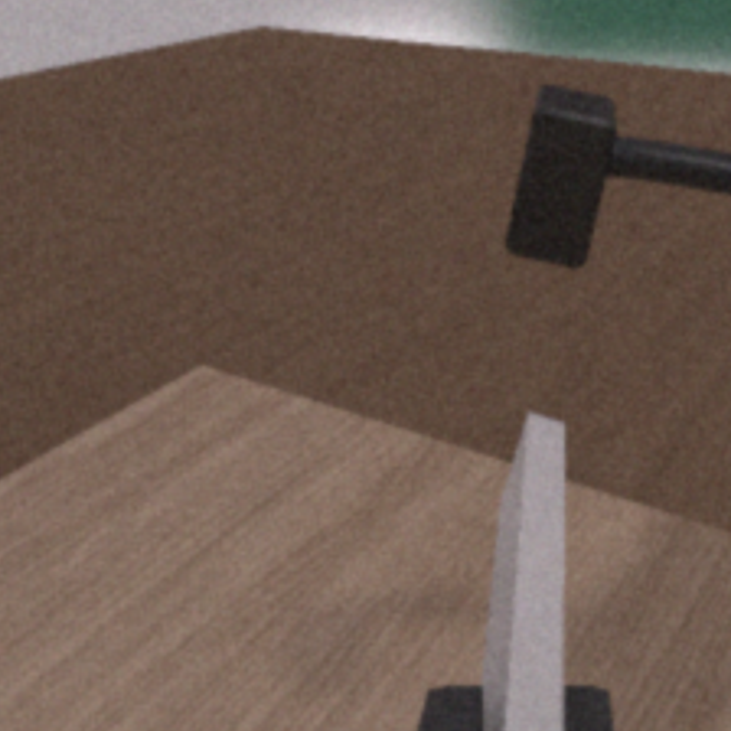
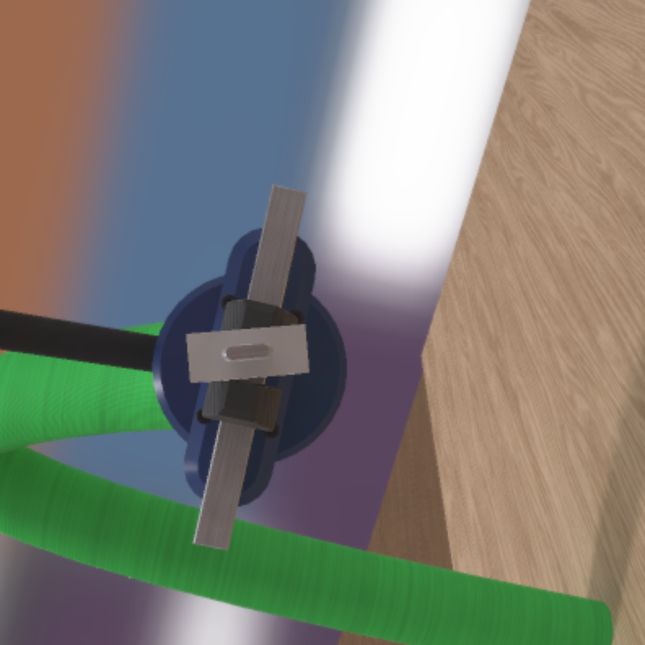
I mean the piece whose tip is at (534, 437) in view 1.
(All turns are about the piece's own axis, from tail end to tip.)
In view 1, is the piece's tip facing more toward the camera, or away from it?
Away
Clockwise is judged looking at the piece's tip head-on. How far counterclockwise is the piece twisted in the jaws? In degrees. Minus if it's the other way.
17
